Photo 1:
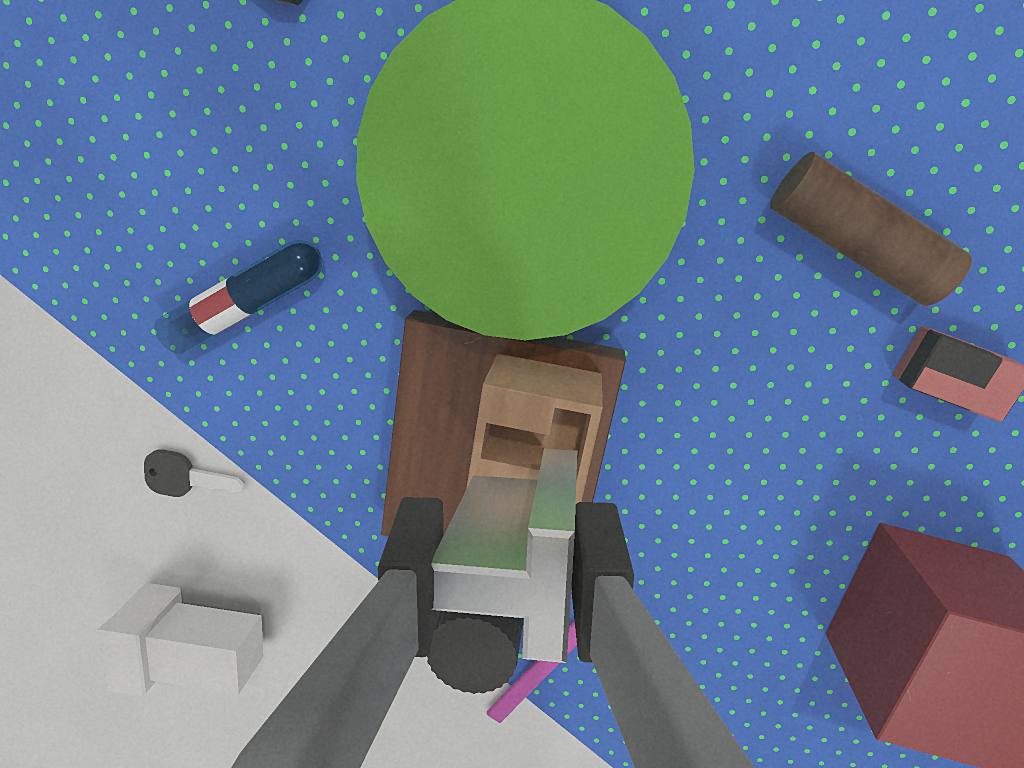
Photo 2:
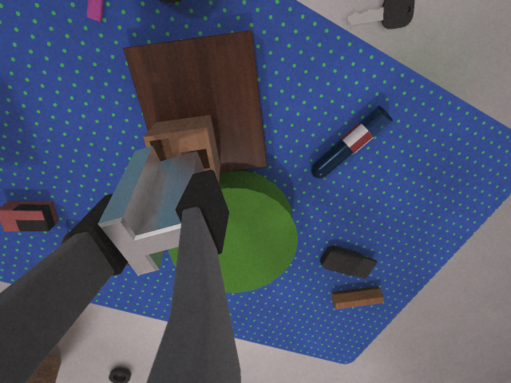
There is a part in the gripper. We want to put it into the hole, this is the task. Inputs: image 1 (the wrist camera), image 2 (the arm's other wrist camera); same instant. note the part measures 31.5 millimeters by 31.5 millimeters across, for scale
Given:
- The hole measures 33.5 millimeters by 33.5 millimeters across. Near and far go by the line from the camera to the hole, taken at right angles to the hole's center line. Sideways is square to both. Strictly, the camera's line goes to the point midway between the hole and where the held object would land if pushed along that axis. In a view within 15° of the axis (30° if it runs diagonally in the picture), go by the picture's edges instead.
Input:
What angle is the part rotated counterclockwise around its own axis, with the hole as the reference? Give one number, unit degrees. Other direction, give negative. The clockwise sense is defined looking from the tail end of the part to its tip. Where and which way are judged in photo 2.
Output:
+8

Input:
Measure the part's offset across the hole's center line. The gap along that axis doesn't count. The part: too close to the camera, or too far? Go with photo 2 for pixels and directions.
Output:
Too close

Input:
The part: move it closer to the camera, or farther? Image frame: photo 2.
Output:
Farther

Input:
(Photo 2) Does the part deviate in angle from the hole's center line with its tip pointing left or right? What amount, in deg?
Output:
Left, 5°

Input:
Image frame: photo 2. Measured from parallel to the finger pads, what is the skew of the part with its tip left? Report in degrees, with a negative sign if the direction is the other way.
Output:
+5

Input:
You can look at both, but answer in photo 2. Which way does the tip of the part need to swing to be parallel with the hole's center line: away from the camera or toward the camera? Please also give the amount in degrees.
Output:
Away, 6°

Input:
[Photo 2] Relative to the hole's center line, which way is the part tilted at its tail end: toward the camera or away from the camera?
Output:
Away

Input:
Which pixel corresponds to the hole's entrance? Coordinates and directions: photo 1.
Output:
(532, 450)

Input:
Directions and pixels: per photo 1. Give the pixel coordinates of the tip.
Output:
(523, 495)

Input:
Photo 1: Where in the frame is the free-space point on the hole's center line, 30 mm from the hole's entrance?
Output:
(523, 492)

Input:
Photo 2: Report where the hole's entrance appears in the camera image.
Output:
(182, 162)

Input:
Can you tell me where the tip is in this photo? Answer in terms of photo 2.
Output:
(174, 166)

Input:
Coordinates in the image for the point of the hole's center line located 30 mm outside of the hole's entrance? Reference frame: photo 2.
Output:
(174, 182)

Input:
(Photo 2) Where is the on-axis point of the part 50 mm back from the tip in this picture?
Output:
(160, 223)

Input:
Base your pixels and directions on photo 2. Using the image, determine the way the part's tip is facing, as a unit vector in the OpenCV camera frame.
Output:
[-0.10, -0.57, 0.82]

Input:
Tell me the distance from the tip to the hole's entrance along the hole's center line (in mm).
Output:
20.6 mm

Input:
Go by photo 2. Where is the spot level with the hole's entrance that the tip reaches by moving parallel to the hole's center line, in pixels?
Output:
(180, 153)

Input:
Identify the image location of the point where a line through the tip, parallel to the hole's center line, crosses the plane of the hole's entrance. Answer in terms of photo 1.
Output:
(529, 465)
